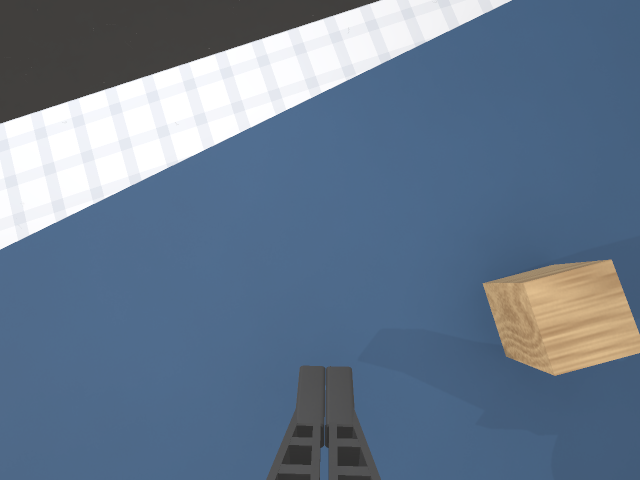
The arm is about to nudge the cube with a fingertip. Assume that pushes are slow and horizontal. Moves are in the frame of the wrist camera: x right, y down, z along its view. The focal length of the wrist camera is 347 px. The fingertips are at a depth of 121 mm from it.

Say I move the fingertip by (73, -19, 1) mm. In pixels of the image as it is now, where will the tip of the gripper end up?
(532, 322)

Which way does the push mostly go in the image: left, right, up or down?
right

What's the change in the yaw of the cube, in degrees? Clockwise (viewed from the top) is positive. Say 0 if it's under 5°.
0
